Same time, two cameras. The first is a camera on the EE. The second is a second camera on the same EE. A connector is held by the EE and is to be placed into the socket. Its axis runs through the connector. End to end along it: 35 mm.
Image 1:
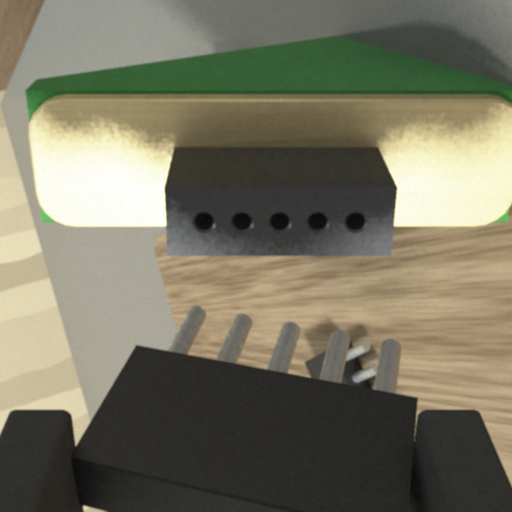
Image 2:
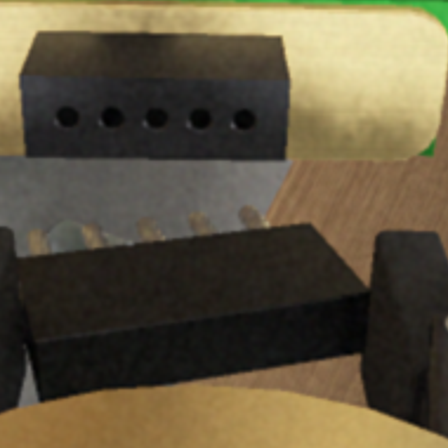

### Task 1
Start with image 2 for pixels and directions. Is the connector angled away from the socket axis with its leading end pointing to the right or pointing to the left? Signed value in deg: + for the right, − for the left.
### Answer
-14.9

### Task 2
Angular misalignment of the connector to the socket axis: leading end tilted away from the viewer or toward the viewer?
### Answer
away

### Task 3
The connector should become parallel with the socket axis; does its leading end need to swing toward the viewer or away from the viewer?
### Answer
toward
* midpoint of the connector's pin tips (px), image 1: [291, 329]
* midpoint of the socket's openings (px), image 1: [280, 222]
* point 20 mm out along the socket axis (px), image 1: [285, 271]
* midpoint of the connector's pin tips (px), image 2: [145, 226]
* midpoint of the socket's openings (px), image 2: [156, 119]
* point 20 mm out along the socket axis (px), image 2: [151, 170]
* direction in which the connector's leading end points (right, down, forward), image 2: [-0.30, -0.42, 0.86]
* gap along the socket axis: 38.0 mm
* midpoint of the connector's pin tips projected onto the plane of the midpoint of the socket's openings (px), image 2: [155, 119]
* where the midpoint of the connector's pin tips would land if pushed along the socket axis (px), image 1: [280, 222]
